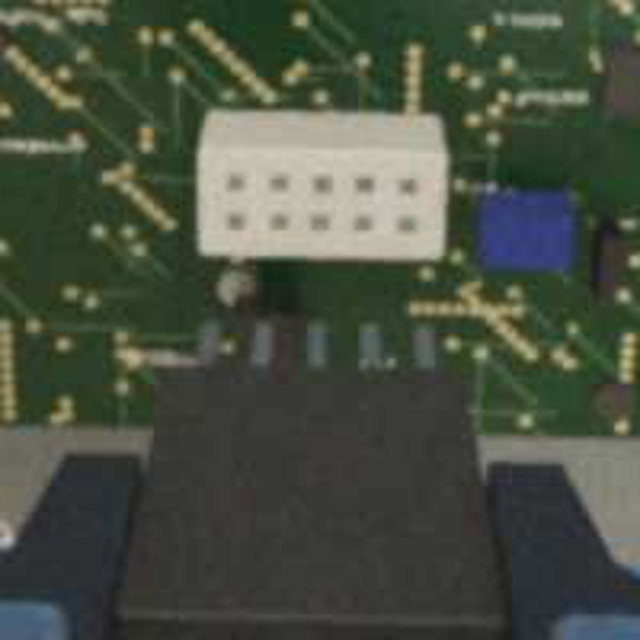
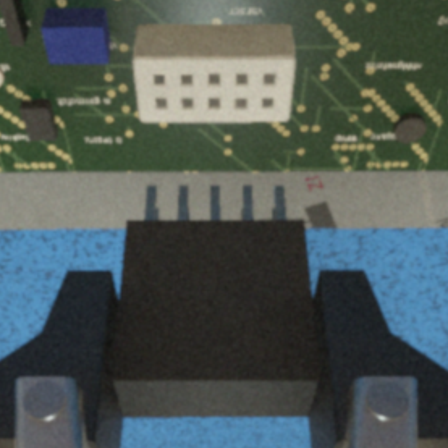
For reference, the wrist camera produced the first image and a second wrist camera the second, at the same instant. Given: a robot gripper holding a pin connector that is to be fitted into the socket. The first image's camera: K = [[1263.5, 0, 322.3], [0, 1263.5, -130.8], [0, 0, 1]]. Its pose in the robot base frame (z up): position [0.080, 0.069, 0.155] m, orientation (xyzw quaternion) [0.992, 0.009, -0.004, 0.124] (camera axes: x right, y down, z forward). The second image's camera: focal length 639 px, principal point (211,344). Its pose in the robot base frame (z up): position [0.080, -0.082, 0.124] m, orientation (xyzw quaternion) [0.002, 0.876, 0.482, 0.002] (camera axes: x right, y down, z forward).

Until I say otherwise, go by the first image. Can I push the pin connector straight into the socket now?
Yes. It's lined up and straight, so guide it straight in.
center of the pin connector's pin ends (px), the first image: (316,353)
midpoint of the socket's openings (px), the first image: (321,205)
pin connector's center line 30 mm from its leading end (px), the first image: (311,604)
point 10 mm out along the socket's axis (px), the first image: (320,251)
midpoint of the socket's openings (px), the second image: (214,92)
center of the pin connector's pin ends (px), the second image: (215,200)
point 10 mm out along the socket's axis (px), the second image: (214,127)
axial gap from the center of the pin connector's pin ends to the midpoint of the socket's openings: 28.1 mm
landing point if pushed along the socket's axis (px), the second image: (215,91)
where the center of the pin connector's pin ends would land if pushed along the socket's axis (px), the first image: (320,206)
